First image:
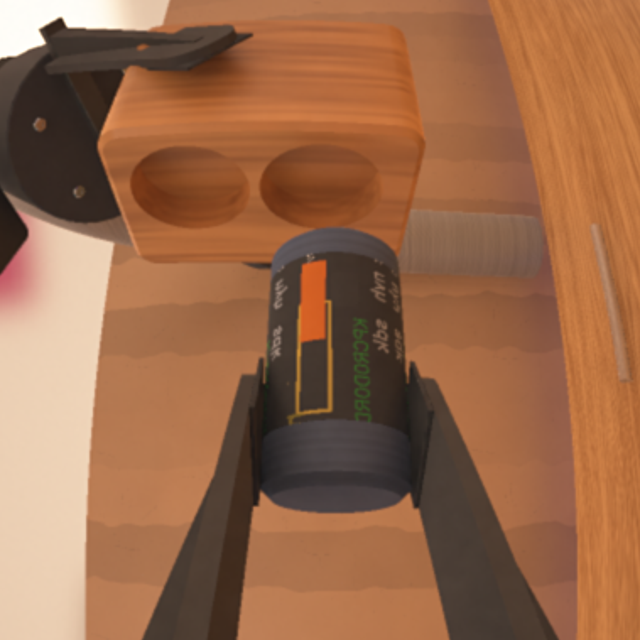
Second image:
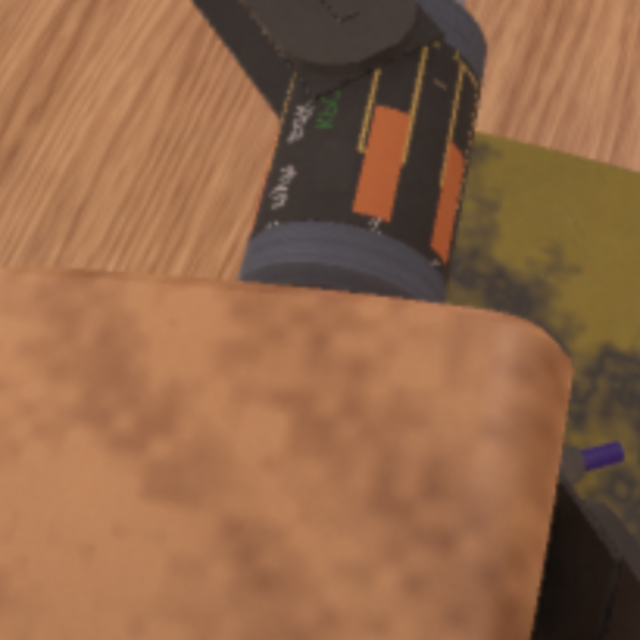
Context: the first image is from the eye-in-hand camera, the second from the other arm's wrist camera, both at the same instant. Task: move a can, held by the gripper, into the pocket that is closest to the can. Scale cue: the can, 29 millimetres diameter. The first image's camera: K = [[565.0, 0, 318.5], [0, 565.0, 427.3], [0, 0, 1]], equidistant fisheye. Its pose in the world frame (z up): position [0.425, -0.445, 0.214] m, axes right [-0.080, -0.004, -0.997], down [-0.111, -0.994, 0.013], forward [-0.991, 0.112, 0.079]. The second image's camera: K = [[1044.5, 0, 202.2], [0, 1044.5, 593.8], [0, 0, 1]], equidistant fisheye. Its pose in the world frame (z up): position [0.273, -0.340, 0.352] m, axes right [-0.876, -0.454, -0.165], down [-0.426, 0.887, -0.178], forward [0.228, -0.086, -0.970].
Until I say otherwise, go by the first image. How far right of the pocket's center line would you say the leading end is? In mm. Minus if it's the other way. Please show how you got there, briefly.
Leading end at (335, 261), pocket at (321, 189)
Gap along the axis ≈ 23.0 mm
Pushed straight in, it lands at (334, 190)
Its miss has a component of 13.1 px right
Scale that way ≈ 3.98 px/mm
Offset = 13.1 / 3.98 = 3.3 mm
=> 3.3
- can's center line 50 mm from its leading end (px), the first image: (336, 474)
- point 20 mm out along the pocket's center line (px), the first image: (320, 250)
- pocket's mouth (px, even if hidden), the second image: (293, 473)
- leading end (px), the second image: (333, 326)
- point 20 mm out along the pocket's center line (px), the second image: (324, 335)
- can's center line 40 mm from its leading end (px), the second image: (383, 101)
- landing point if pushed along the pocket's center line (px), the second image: (299, 481)
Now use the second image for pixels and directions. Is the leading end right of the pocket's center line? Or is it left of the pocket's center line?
right
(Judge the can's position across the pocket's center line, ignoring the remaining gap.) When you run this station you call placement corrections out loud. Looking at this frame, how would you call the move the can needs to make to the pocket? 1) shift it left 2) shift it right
1
